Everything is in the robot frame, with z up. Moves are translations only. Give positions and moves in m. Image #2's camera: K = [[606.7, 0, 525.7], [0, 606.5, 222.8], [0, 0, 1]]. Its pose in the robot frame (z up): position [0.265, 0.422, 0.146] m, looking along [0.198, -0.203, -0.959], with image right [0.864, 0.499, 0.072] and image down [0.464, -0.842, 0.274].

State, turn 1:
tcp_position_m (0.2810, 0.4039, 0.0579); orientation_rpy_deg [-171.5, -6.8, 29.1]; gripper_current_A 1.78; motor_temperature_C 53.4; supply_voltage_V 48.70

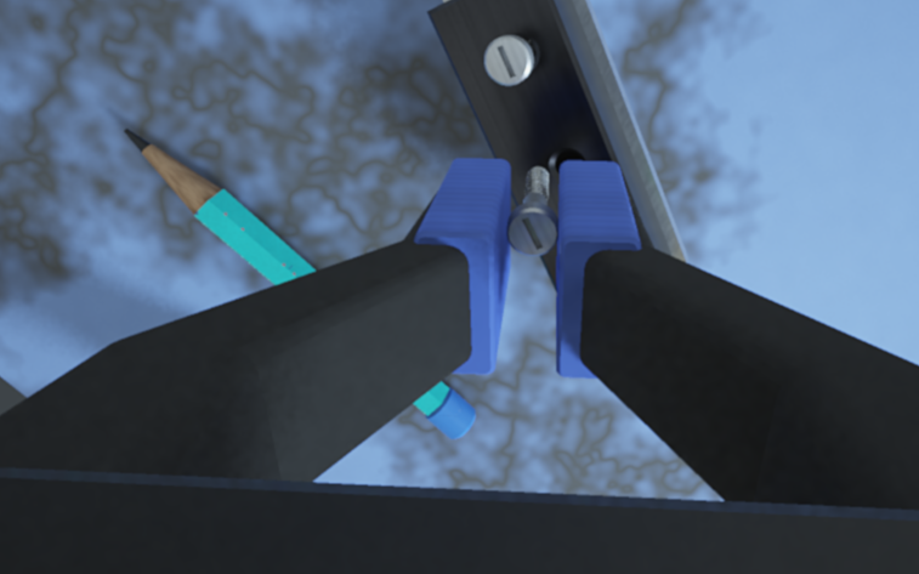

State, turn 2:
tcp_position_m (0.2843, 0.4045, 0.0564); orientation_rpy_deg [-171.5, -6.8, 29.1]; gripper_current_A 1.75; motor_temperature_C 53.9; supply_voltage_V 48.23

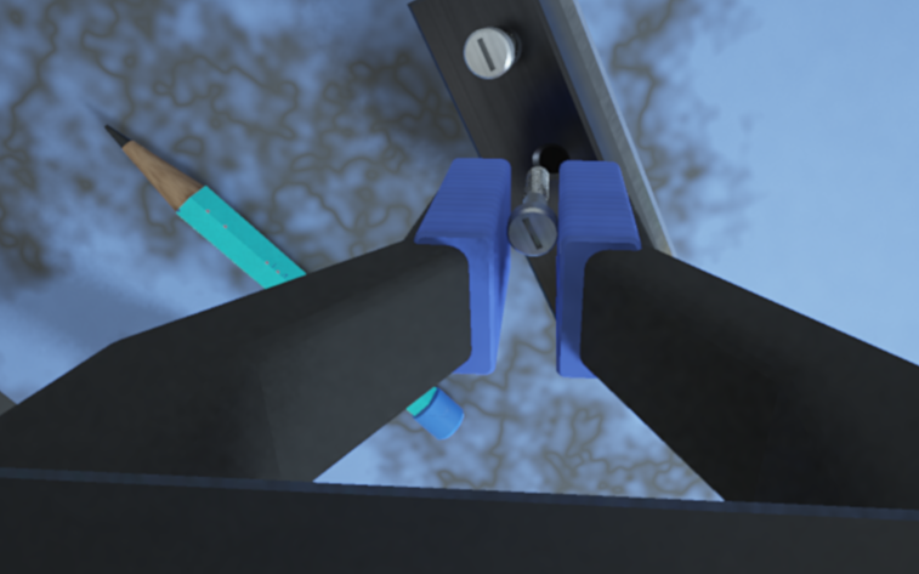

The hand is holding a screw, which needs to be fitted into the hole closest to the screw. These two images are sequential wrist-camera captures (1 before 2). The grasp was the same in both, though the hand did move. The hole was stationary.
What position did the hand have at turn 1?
(0.2810, 0.4039, 0.0579)
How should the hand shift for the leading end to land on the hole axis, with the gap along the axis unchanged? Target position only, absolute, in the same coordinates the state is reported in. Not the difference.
(0.2848, 0.4075, 0.0573)
